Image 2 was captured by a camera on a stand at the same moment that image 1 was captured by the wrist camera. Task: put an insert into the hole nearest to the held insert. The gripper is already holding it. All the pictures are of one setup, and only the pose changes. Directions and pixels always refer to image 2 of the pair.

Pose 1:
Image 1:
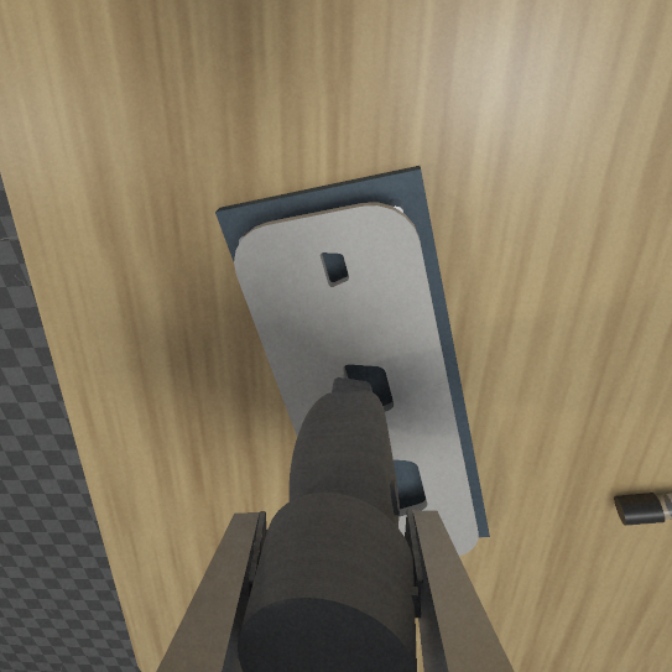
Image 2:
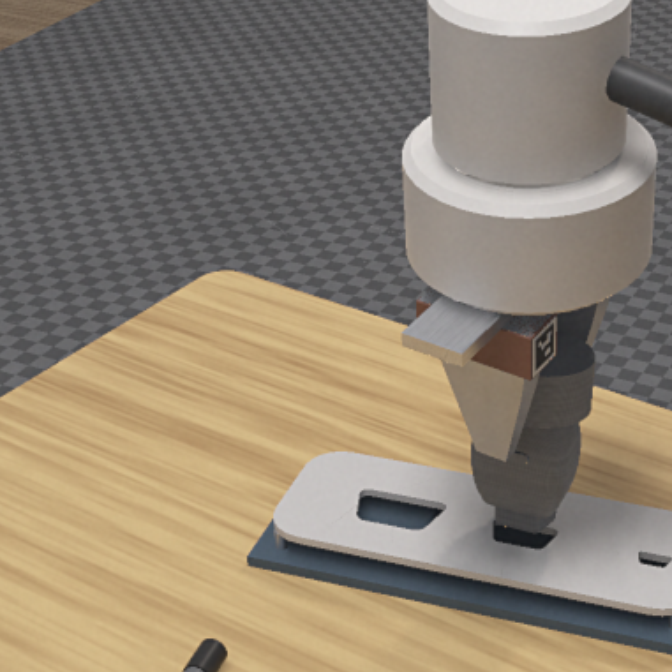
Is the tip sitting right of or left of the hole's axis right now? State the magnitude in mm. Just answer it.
0.4 mm left
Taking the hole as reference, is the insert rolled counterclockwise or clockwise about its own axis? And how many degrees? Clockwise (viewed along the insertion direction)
4 degrees clockwise
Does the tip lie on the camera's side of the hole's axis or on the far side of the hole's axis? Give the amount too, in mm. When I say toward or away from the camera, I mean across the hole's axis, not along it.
5.1 mm to the far side
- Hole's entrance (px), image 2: [522, 534]
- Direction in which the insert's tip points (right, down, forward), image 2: [0.00, 0.87, 0.49]

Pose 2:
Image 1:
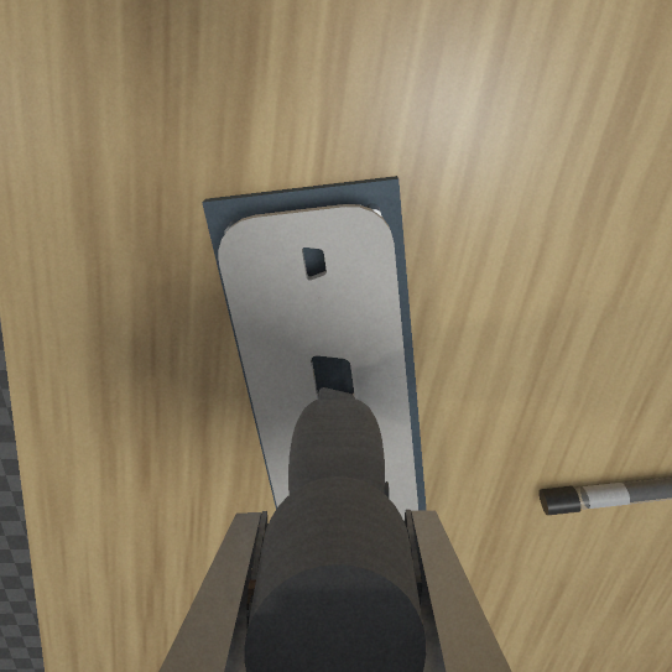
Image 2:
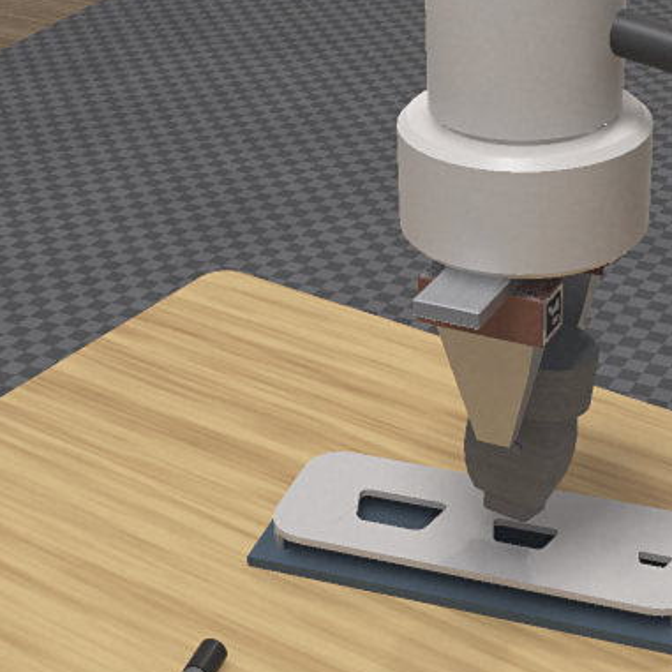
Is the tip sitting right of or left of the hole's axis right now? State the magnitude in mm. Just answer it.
4.6 mm left
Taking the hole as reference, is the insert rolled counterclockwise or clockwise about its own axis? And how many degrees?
8 degrees clockwise
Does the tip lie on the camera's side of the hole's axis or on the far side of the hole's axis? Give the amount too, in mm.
0.4 mm to the far side
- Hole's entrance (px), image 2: [522, 534]
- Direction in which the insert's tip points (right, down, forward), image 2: [-0.07, 0.85, 0.53]

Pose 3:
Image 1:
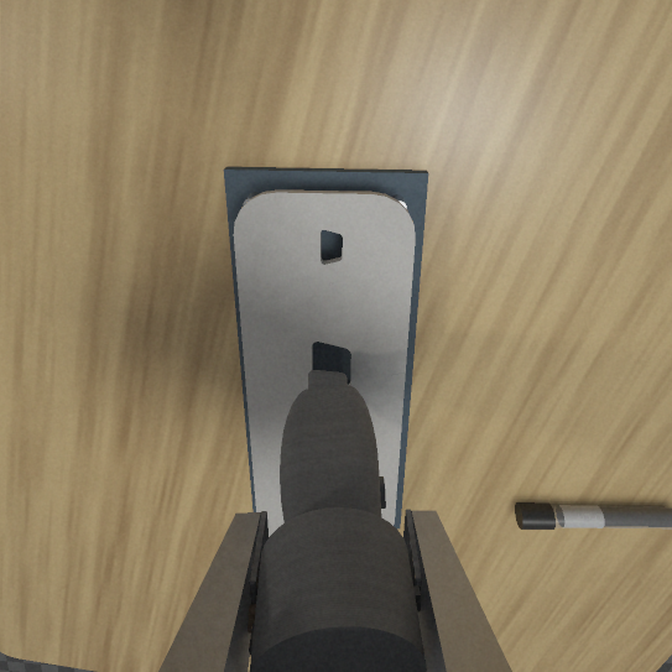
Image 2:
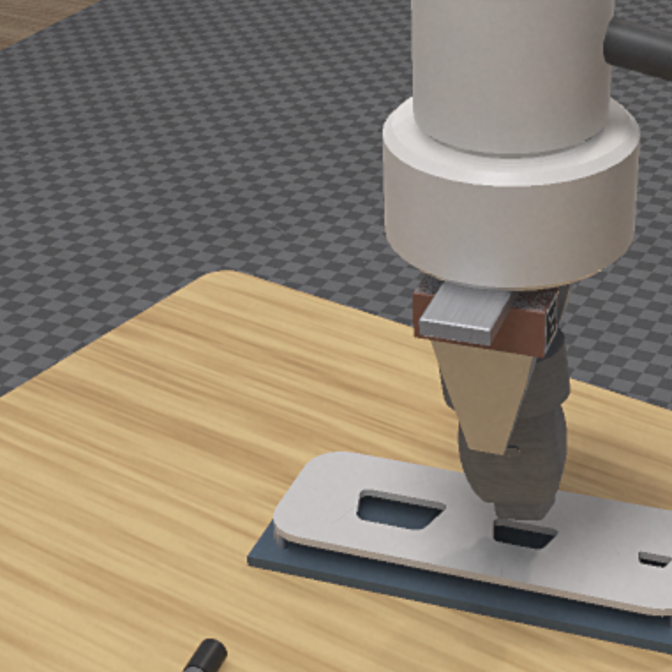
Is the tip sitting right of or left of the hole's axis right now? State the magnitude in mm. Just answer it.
0.1 mm left
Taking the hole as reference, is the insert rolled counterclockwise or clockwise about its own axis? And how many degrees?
5 degrees counterclockwise
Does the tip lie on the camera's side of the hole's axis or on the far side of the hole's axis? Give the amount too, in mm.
0.1 mm to the far side
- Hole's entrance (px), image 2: [522, 534]
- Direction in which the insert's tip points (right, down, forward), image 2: [0.16, 0.85, 0.51]

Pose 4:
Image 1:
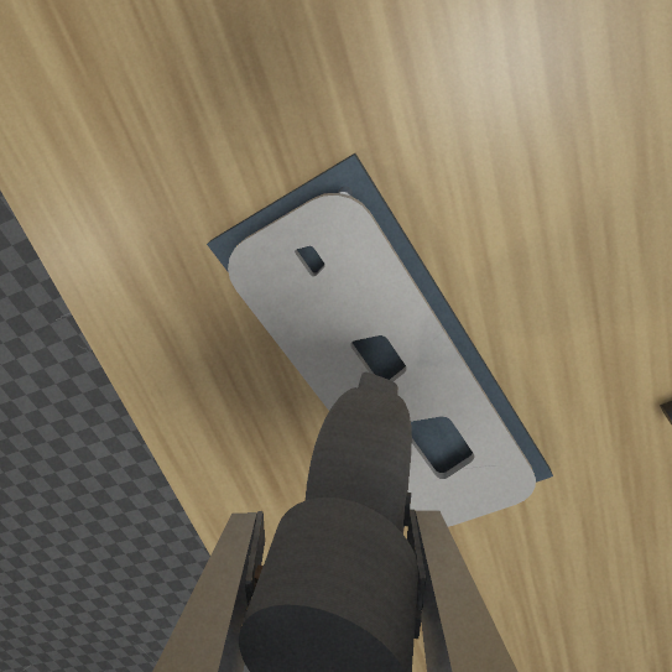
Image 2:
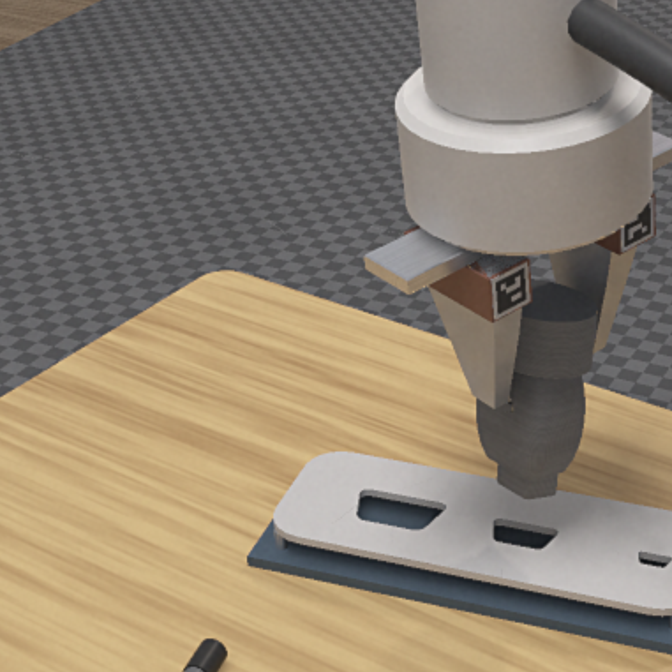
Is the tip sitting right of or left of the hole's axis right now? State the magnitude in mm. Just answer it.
0.1 mm left
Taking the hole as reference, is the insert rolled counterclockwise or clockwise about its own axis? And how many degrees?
33 degrees clockwise
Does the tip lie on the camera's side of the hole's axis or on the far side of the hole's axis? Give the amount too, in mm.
0.0 mm
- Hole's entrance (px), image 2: [522, 534]
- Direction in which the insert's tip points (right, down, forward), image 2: [-0.04, 0.93, 0.37]

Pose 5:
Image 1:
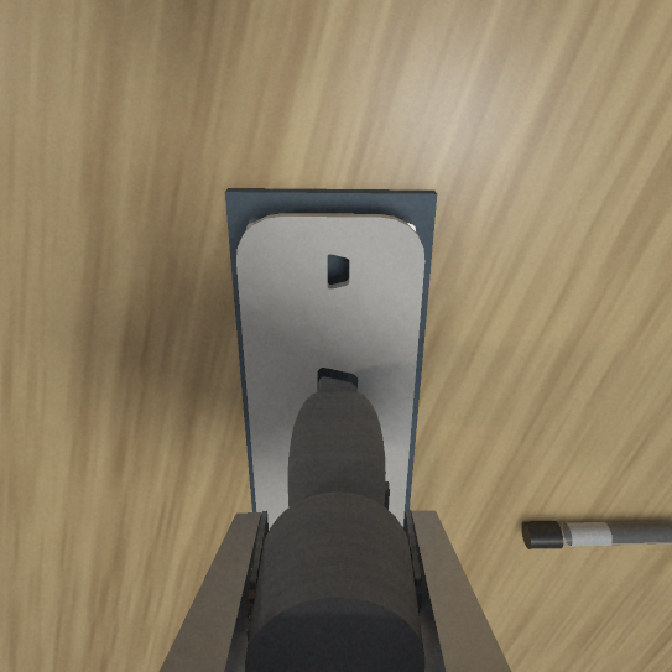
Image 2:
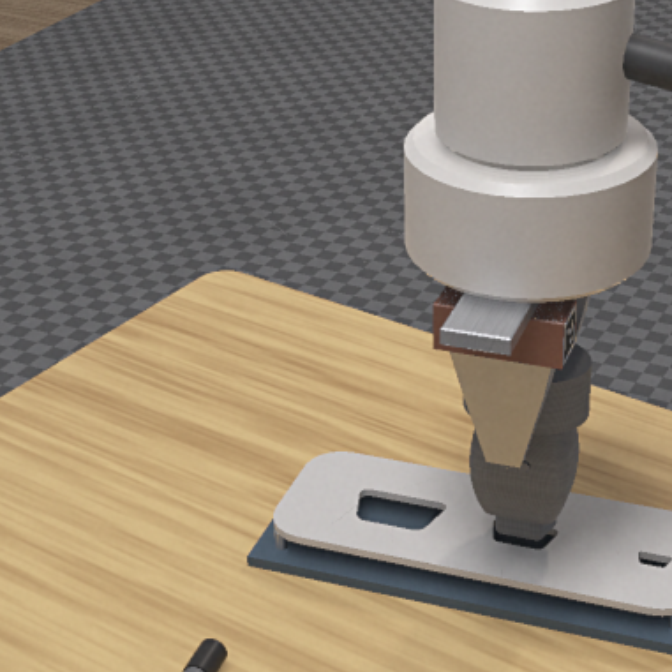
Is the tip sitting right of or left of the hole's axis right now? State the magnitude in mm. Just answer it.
0.0 mm
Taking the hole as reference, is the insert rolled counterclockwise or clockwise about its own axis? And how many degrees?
0 degrees
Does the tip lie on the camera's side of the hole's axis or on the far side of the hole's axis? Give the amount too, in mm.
0.0 mm
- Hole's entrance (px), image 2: [522, 534]
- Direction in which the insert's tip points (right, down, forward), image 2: [0.02, 0.87, 0.48]
